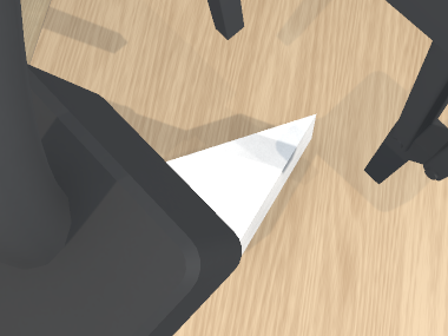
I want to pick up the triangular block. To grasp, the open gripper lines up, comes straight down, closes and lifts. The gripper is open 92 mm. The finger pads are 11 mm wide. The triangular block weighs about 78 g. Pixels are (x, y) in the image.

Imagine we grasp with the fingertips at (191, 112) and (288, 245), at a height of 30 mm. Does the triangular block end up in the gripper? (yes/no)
yes
